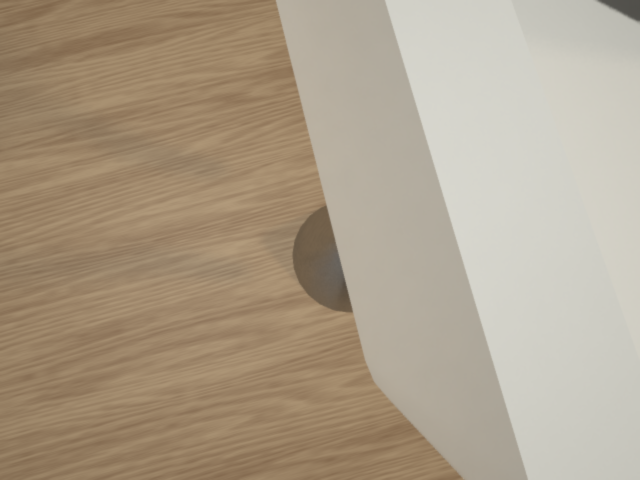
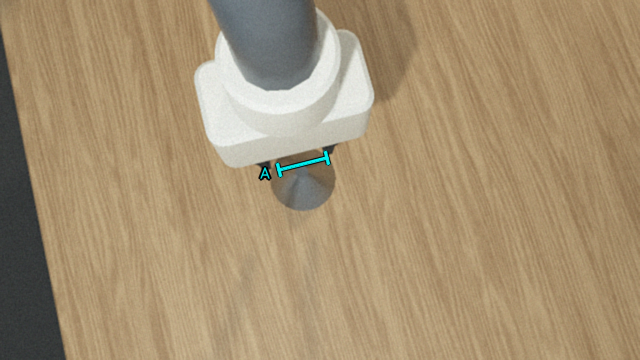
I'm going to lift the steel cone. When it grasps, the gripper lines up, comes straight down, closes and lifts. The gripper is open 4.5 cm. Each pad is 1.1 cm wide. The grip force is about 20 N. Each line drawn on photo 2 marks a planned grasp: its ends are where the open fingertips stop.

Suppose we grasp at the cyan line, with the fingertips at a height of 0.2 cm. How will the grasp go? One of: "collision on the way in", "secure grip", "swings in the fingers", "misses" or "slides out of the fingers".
collision on the way in

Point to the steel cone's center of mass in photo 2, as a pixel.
[302, 176]
